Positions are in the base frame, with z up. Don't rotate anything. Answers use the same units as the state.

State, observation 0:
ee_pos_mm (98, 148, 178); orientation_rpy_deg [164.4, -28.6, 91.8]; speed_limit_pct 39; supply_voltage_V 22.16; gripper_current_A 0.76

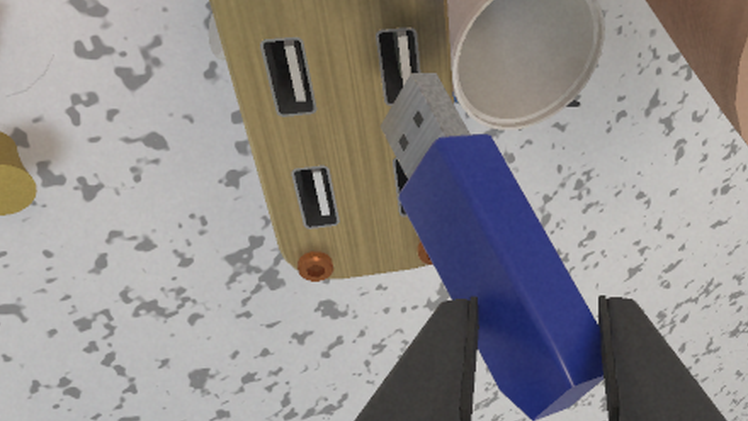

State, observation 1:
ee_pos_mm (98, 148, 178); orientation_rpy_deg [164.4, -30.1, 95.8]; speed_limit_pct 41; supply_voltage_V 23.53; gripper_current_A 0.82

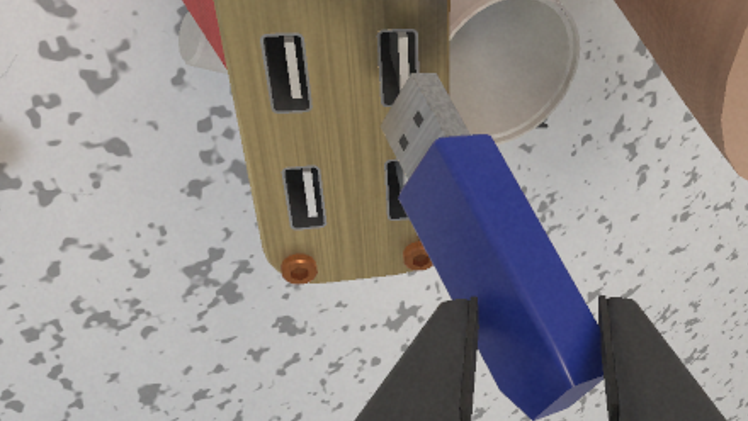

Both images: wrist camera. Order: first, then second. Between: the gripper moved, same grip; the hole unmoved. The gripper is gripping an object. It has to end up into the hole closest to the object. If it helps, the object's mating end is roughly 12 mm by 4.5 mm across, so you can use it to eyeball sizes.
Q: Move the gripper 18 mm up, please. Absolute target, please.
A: (98, 148, 196)
